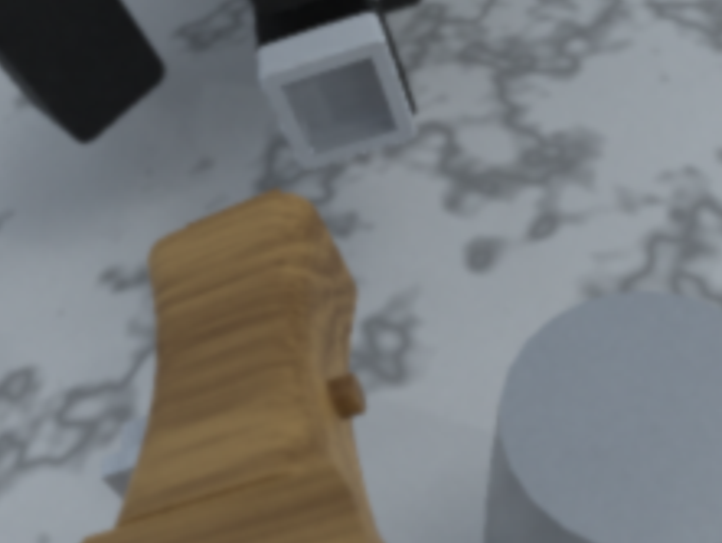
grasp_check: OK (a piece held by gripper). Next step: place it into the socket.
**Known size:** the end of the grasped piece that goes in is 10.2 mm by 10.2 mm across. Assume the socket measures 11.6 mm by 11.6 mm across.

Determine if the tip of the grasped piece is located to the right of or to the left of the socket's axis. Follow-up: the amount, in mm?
Left, 11 mm

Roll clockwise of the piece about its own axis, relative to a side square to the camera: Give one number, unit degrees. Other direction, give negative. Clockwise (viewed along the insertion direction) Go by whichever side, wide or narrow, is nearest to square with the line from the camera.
-26

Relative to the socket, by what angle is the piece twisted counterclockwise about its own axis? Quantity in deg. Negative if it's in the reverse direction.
4

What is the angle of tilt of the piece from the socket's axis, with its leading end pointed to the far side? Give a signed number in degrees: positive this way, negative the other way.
4

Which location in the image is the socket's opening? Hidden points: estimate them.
(340, 107)

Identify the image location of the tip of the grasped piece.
(254, 240)

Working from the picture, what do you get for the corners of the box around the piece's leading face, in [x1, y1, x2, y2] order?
[190, 187, 316, 288]

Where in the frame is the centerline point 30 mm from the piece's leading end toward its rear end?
(253, 464)

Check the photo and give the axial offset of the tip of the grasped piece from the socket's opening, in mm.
26 mm

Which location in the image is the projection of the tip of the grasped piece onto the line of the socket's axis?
(366, 237)

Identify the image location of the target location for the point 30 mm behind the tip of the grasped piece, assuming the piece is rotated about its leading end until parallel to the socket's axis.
(266, 481)

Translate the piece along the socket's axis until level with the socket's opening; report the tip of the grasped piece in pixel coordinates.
(247, 109)
